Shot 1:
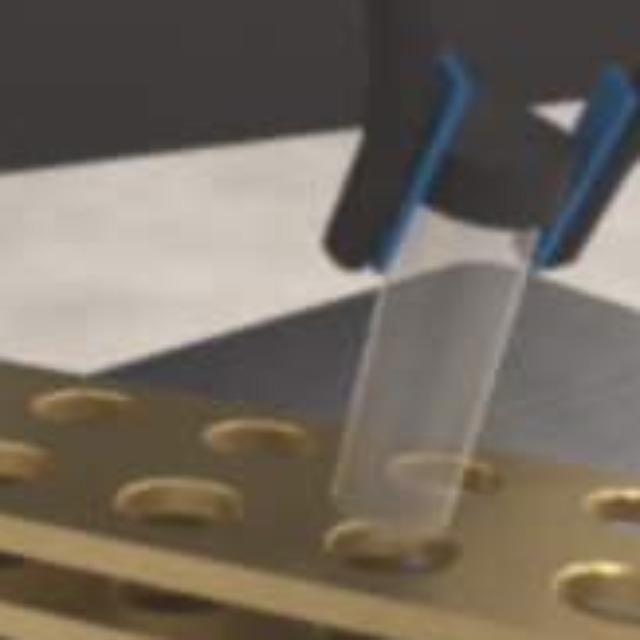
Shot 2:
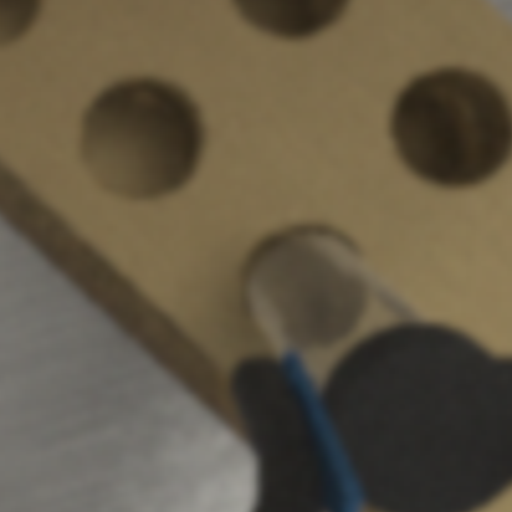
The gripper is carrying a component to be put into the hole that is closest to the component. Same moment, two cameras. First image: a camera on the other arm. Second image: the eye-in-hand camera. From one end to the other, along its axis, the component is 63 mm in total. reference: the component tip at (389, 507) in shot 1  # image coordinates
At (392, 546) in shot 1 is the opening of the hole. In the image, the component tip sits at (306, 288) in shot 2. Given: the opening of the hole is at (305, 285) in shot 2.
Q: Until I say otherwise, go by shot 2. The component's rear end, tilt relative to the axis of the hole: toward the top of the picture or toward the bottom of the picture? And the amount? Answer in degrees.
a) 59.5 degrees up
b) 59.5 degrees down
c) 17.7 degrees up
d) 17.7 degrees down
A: d
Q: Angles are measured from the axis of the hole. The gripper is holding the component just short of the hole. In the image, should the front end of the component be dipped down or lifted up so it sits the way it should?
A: down
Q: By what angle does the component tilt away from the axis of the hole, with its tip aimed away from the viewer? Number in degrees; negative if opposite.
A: +6.3
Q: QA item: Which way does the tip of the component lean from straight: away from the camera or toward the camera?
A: The tip leans 6.3° away from the camera.
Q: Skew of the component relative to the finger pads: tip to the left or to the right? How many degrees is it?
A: Right, 2.2 degrees
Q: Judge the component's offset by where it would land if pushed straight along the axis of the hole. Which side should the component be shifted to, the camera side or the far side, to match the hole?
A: The far side, 1.9 mm.
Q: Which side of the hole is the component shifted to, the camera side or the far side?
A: The camera side, 1.9 mm.
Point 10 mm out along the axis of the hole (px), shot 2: (322, 281)
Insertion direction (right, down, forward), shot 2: [0.00, 0.04, 1.00]
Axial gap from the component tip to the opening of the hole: 7.2 mm
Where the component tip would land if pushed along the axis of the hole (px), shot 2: (294, 291)
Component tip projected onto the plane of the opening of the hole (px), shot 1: (385, 550)
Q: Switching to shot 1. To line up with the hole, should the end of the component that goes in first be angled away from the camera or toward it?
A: toward
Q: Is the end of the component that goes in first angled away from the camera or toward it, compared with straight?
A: away
